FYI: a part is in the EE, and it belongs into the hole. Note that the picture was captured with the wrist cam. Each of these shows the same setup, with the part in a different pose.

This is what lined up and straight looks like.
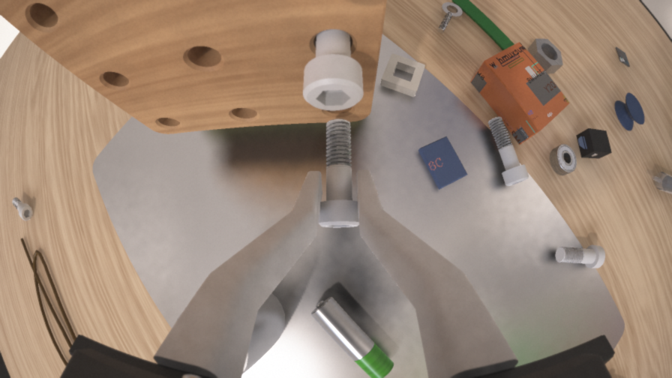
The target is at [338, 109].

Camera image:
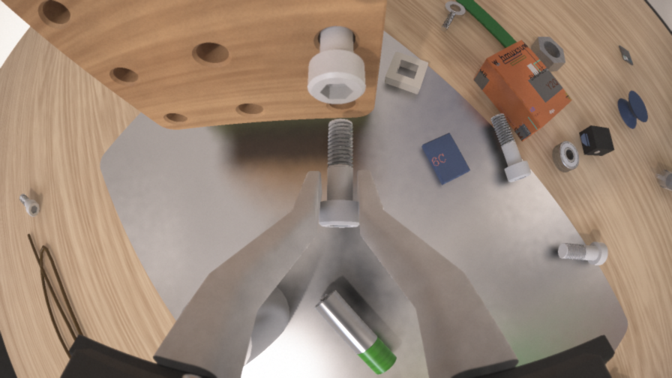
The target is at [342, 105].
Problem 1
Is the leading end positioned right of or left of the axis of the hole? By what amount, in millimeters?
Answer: left, 1 mm

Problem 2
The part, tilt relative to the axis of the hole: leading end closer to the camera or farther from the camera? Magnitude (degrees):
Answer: 0 degrees

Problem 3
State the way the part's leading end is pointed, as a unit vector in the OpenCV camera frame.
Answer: [0.01, -0.98, 0.21]

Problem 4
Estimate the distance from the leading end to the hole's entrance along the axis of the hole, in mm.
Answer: 9 mm

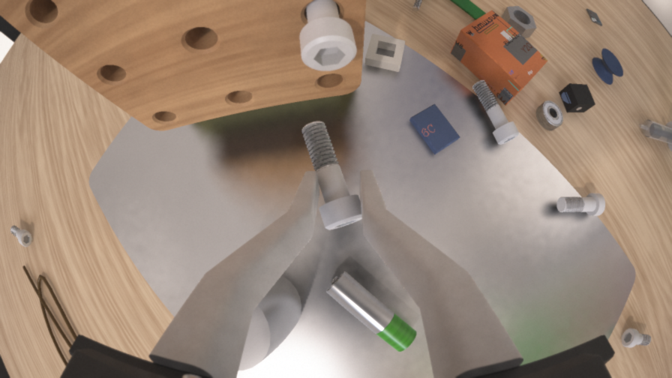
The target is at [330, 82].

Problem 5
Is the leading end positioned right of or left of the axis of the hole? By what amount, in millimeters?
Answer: left, 10 mm

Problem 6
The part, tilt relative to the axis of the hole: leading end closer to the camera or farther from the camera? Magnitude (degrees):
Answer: 0 degrees

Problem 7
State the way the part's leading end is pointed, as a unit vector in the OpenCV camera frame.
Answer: [-0.32, -0.92, 0.21]

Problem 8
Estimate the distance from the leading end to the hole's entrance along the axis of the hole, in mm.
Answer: 20 mm

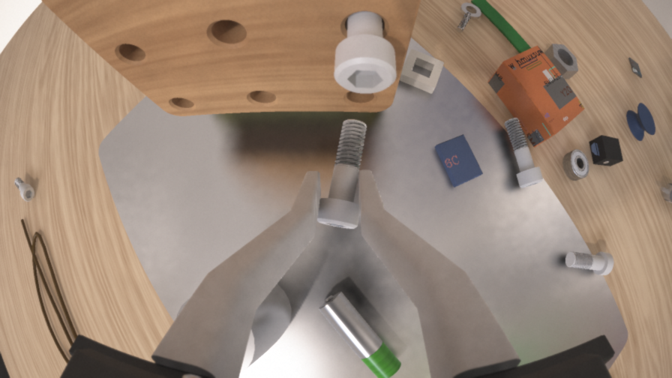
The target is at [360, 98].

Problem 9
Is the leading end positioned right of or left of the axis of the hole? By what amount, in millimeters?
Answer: left, 2 mm

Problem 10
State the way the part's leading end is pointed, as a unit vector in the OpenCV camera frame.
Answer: [0.18, -0.96, 0.21]

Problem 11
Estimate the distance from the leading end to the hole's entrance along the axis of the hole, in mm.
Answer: 10 mm

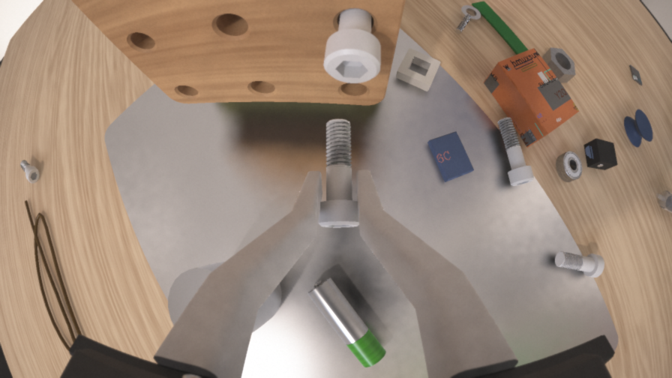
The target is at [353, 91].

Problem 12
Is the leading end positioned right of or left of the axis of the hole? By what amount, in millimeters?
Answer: left, 5 mm

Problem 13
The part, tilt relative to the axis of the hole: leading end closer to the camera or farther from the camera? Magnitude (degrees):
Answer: 0 degrees

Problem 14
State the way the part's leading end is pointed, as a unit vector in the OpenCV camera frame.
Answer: [-0.01, -0.98, 0.21]

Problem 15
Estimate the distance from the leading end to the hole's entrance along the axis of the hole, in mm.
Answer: 16 mm

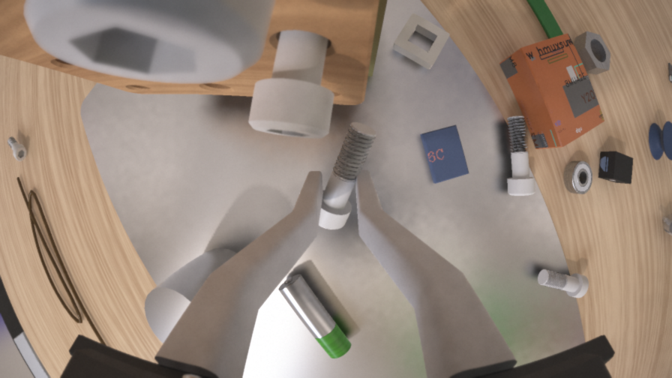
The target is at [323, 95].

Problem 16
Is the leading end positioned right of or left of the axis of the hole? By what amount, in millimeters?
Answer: right, 15 mm

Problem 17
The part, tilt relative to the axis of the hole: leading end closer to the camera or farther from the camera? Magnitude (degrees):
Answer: closer, 27 degrees

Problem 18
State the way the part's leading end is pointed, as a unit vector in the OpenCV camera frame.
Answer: [0.33, -0.80, -0.49]

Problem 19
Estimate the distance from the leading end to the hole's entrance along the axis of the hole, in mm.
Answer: 9 mm

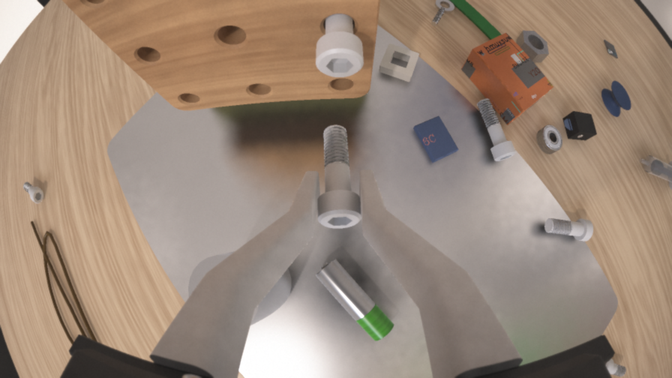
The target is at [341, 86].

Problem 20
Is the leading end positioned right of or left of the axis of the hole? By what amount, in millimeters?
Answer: left, 3 mm

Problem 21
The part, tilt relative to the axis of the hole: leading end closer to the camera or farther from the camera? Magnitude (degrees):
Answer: farther, 17 degrees

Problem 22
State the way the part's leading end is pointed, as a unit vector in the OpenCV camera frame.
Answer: [-0.05, -0.87, 0.49]

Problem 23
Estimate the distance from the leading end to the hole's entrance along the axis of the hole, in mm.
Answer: 26 mm

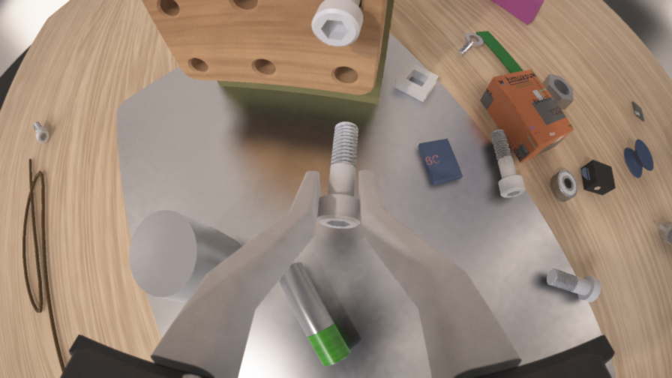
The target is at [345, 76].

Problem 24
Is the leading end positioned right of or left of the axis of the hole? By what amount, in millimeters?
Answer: right, 6 mm

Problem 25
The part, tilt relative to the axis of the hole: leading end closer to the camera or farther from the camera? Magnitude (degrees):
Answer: farther, 1 degree

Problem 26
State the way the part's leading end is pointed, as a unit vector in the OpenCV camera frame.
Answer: [0.08, -0.92, 0.37]

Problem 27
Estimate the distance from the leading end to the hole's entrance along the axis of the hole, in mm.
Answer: 27 mm
